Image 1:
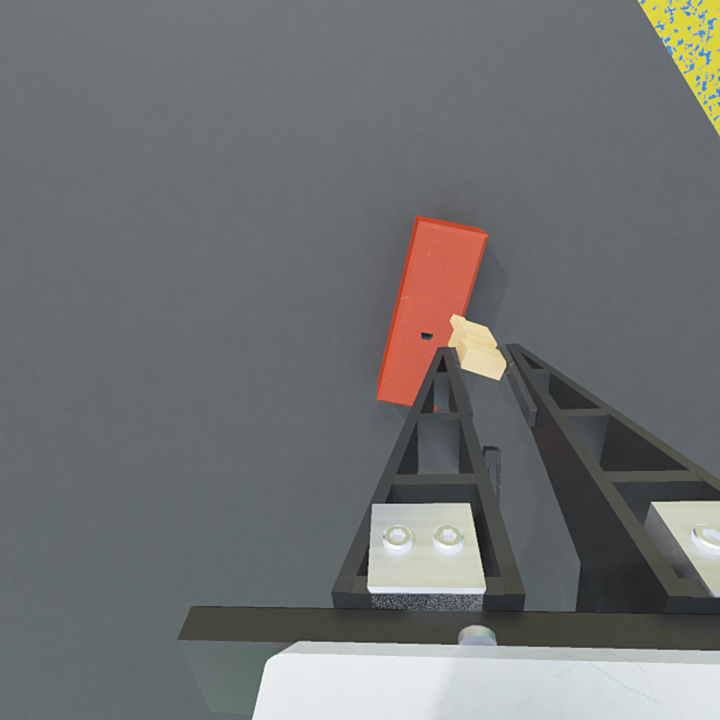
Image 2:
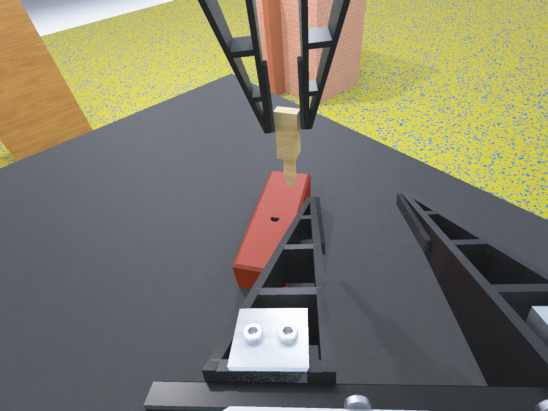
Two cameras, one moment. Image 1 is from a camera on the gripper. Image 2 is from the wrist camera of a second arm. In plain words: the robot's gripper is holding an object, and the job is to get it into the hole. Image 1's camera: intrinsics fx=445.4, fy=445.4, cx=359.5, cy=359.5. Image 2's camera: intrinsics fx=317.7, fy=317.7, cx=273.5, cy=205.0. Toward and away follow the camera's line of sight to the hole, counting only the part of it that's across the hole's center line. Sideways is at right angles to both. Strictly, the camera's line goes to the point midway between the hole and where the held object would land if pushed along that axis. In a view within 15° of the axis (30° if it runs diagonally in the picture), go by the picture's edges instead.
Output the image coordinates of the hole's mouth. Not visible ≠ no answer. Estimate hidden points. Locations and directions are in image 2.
(274, 219)

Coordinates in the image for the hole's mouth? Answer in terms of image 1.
(426, 336)

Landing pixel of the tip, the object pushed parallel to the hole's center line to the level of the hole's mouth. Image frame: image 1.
(452, 307)

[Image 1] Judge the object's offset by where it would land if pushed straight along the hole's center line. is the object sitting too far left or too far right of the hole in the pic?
too far right

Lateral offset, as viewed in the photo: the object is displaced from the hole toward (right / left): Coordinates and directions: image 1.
Right

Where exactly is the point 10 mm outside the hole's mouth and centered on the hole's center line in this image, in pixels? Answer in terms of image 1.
(428, 344)

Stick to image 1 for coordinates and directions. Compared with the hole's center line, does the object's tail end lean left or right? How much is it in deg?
1° right

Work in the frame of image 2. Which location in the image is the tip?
(290, 185)

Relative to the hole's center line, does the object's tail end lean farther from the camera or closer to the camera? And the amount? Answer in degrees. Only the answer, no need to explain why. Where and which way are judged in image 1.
2° closer

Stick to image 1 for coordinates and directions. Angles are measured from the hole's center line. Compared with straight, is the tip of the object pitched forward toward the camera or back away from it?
The tip is pitched back away from the camera.

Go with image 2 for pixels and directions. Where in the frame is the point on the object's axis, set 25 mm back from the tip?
(289, 154)

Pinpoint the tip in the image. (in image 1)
(457, 318)

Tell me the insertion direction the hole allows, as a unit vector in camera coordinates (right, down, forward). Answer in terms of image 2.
[0.09, 0.70, 0.71]

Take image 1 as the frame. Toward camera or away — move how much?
10 mm away from the camera.

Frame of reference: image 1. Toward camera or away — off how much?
10 mm toward the camera.

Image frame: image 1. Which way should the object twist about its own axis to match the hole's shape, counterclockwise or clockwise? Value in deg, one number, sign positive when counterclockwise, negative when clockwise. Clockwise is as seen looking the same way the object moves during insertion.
7

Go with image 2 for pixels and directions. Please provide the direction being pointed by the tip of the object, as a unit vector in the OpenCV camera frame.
[0.07, 0.73, 0.68]

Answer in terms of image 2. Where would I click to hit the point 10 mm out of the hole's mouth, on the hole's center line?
(273, 209)

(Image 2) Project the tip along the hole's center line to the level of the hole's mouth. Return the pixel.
(291, 203)
